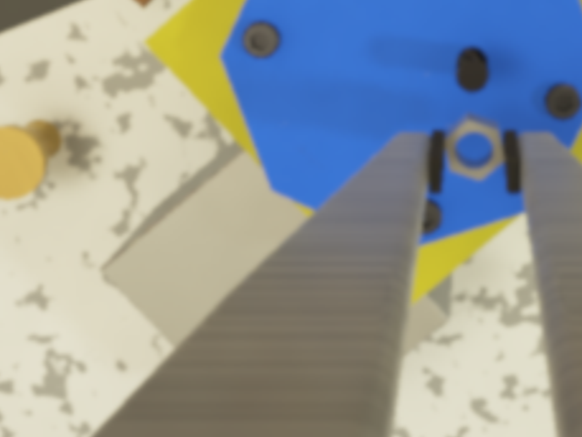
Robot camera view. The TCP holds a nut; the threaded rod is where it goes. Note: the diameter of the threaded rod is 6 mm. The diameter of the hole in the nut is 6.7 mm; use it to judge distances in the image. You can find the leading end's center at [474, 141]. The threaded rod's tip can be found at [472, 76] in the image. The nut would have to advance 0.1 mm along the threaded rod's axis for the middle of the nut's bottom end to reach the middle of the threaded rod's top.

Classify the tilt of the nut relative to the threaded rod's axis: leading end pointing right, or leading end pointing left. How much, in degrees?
0°
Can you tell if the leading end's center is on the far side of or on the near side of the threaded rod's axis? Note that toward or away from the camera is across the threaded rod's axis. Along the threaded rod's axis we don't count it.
Far side
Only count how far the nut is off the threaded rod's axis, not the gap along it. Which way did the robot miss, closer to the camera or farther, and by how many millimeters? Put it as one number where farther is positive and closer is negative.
+12 mm
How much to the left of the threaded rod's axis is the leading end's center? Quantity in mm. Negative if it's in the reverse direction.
0
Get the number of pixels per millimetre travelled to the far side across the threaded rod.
5.6
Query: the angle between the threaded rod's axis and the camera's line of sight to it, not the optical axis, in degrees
14
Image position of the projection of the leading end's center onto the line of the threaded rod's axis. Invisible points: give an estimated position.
[472, 77]
